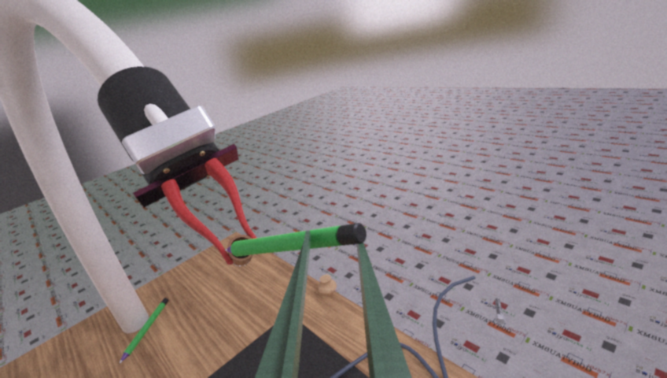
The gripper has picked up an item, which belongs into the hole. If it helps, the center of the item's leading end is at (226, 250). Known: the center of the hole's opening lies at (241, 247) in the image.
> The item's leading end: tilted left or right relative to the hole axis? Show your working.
Leading end at (226, 250)
50 mm back along its center line: (261, 245)
If it were straight, that would be at (224, 241)
The difference has a component of 38.1 px right
At about 1.45 px/mm, that's 38.1 / 1.45 = 26.3 mm
Its tail end leans asin(26.3 / 50) = 32° that way, so its leading end points left
Final answer: left
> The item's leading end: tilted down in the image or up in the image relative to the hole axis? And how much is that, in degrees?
up, 1°
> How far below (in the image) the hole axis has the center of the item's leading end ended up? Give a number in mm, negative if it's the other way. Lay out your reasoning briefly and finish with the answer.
Leading end at (226, 250), hole at (241, 247)
Gap along the axis ≈ 0.5 mm
Pushed straight in, it lands at (226, 250)
Its miss has a component of 2.9 px down in the image
Scale that way ≈ 1.21 px/mm
Offset = 2.9 / 1.21 = 2.4 mm
Final answer: 2.4
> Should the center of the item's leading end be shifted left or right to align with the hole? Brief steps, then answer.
Leading end at (226, 250), hole at (241, 247)
Gap along the axis ≈ 0.5 mm
Pushed straight in, it lands at (226, 250)
Its miss has a component of 15.2 px left
Scale that way ≈ 1.25 px/mm
Offset = 15.2 / 1.25 = 12.2 mm
Final answer: right
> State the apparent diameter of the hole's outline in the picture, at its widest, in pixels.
23 px
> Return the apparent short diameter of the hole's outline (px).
21 px
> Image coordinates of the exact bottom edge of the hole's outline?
(240, 258)
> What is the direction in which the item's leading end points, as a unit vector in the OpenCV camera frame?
[-0.73, 0.18, 0.66]
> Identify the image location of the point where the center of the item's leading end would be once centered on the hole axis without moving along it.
(241, 247)
